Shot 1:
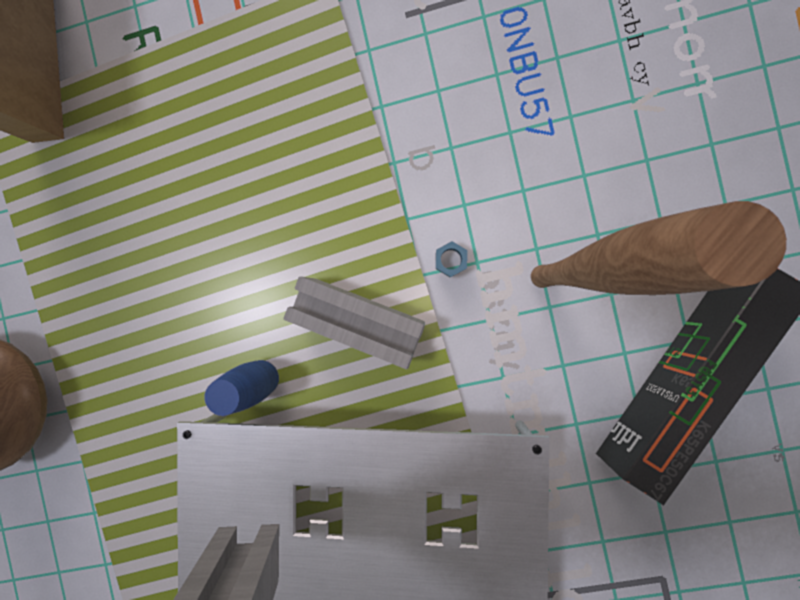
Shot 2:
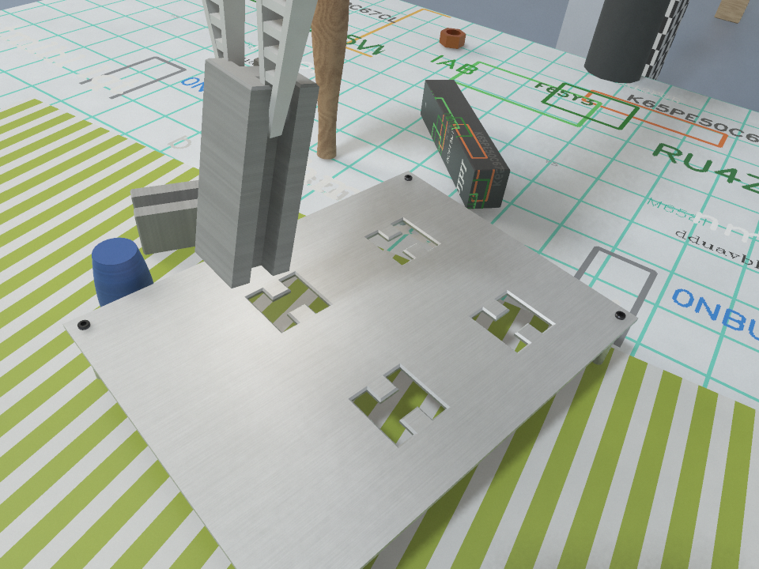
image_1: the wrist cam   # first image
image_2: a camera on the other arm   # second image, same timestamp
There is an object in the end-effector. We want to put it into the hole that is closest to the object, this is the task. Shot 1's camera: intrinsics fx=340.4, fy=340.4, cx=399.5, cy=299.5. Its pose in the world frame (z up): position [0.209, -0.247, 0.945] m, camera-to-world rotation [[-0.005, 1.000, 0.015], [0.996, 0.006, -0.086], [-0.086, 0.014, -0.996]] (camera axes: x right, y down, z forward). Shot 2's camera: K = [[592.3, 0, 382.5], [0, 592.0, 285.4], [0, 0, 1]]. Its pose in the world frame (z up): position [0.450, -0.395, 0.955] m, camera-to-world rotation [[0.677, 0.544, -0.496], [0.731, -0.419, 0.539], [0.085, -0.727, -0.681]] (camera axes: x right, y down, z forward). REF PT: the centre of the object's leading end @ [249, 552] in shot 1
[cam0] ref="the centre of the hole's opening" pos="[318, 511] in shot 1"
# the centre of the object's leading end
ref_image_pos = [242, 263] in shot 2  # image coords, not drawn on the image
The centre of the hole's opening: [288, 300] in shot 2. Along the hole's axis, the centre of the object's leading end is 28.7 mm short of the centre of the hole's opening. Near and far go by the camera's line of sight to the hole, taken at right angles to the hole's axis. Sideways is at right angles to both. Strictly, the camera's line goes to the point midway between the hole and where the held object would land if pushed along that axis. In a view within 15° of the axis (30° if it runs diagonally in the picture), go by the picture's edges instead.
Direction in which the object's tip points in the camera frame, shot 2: [-0.22, 0.80, 0.56]
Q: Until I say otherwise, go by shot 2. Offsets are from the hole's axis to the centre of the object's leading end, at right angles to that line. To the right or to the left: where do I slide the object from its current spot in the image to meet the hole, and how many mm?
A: To the right, 16 mm
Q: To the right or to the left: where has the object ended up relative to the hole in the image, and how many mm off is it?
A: To the left, 16 mm
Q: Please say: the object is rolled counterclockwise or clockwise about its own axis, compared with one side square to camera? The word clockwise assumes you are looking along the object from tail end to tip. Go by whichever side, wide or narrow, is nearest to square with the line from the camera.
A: Counterclockwise
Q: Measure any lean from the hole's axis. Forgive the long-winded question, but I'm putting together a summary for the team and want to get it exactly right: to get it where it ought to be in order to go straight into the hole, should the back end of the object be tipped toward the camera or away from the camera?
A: Toward
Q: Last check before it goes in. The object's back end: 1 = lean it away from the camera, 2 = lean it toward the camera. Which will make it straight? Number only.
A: 2
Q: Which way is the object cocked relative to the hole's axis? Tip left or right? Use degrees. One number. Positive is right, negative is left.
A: -9
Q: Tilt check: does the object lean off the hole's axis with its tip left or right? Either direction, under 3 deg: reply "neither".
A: Left
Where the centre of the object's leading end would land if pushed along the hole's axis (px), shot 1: [280, 508]
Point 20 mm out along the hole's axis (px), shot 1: [302, 542]
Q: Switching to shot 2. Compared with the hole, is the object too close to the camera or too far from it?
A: Too close
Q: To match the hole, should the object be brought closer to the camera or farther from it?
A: Farther
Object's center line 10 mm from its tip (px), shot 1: [240, 573]
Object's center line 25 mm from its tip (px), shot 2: [249, 199]
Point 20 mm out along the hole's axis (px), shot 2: [287, 262]
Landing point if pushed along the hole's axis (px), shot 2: [248, 320]
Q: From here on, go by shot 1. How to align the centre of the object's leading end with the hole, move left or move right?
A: Right
